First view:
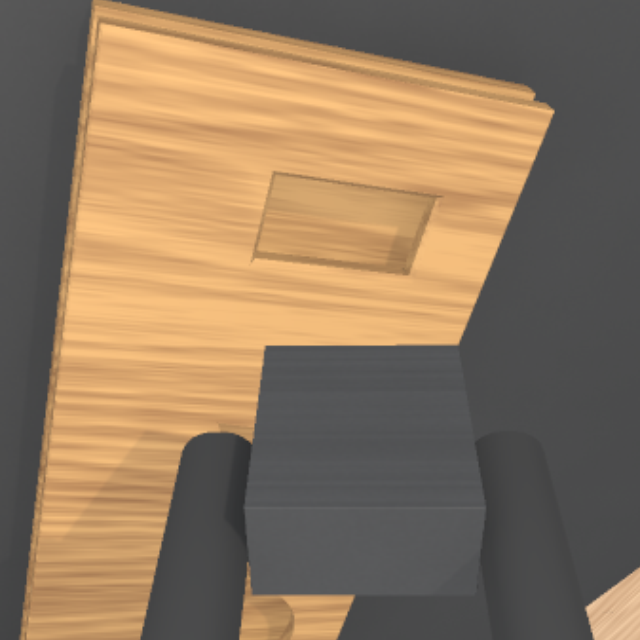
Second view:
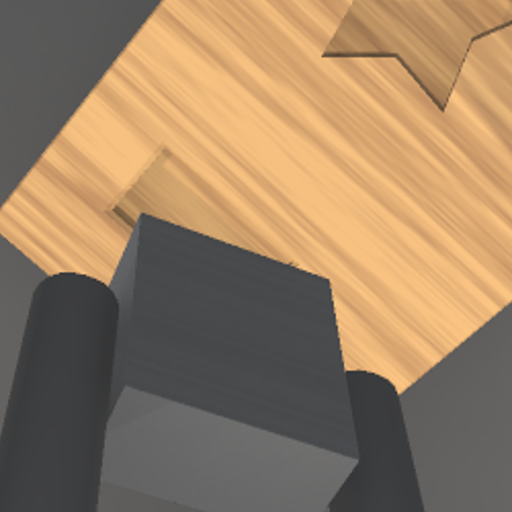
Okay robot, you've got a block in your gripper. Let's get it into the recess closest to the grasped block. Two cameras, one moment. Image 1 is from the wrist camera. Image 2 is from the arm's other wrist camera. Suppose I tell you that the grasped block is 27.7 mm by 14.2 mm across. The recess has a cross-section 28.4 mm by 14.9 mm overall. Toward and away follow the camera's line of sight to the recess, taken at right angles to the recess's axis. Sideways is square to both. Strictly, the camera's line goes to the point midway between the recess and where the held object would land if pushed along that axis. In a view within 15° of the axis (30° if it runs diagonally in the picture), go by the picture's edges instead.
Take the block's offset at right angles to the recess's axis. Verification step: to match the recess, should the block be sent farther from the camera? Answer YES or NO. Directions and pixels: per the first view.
NO

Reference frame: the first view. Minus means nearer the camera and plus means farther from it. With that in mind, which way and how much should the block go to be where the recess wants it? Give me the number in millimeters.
-5 mm

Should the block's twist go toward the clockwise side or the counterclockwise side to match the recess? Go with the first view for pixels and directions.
clockwise

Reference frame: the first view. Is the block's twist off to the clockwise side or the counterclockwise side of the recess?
counterclockwise

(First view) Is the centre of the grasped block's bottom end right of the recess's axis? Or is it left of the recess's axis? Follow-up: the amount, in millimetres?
left, 9 mm

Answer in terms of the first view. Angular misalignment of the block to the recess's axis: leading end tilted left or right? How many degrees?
right, 13°

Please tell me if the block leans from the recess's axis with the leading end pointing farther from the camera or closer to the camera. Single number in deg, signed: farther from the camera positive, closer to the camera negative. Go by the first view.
11

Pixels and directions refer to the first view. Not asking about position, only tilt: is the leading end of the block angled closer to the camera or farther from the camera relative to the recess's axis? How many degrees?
farther, 11°

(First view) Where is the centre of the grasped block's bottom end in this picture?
[361, 386]

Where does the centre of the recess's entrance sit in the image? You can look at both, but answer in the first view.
[347, 230]

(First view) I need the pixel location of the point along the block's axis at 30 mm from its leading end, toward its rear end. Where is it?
[363, 520]

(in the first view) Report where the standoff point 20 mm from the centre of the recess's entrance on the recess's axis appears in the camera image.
[384, 294]

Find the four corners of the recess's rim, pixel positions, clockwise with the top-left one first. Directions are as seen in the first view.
[276, 177], [438, 200], [410, 278], [256, 261]

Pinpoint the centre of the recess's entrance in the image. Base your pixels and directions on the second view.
[200, 237]

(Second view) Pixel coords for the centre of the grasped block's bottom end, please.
[216, 286]

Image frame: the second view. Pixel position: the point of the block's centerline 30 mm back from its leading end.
[218, 432]

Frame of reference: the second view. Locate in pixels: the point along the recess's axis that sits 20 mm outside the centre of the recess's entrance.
[170, 284]

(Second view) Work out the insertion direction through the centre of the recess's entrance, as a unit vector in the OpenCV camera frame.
[0.24, -0.44, 0.86]

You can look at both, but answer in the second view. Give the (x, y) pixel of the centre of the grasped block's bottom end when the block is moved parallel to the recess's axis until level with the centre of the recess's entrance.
[256, 213]

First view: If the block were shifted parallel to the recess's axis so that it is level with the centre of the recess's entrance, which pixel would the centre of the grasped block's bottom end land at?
[310, 279]
